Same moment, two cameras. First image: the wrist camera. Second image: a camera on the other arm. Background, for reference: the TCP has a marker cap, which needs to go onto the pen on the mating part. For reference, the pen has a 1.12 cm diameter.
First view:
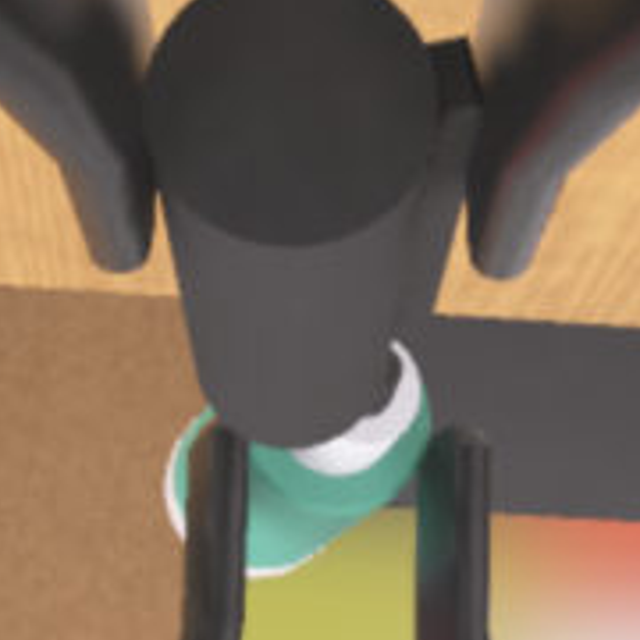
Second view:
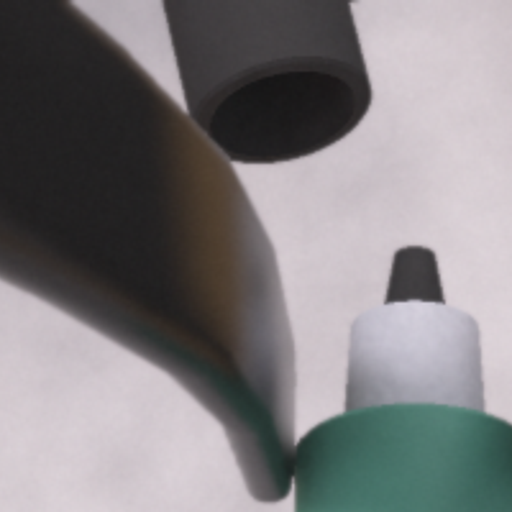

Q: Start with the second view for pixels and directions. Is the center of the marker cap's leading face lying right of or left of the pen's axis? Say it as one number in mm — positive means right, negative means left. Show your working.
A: Leading end at [283, 115], pen at [414, 256]
Gap along the axis ≈ 10.6 mm
Pushed straight on, it lands at [280, 238]
Its miss has a component of 134.5 px left
Scale that way ≈ 12.82 px/mm
Offset = 134.5 / 12.82 = 10.5 mm
Answer: -10.5
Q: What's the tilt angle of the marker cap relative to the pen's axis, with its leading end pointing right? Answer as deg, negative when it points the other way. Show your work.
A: Leading end at [283, 115]
10 mm back along its center line: [256, 4]
If it were straight, that would be at [286, 5]
The difference has a component of 29.7 px left
At about 12.49 px/mm, that's 29.7 / 12.49 = 2.4 mm
Its rear end leans asin(2.4 / 10) = 14° that way, so its leading end points right
Answer: 14
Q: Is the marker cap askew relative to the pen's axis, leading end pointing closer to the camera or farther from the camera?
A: Farther
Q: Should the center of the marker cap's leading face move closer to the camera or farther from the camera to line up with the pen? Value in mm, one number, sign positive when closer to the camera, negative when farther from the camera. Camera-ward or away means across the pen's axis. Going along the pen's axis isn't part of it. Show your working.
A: The second view: leading end at [283, 115], pen at [414, 256]
The first view: leading end at [291, 355], pen at [384, 366]
Let g be the gap along the axis, d the offset away from the second view's camera, and s the offset to the right in the second view
s ≈ -10.5 mm
In the second view it looks 10.7 mm out along the axis: 0.88 g - 0.47 d - 0.02 s = 10.7
In the first view it looks -4.6 mm out along the axis: 0.38 g + 0.63 d + 0.68 s = -4.6
Solving: g = 10.6 mm, d = -2.4 mm
Answer: -2.4
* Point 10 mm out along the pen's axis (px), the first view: [420, 332]
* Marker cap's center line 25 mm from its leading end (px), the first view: [291, 265]
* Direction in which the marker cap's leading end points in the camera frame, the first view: [0.00, 0.15, 0.99]
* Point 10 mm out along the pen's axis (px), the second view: [414, 143]
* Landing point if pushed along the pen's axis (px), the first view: [259, 391]
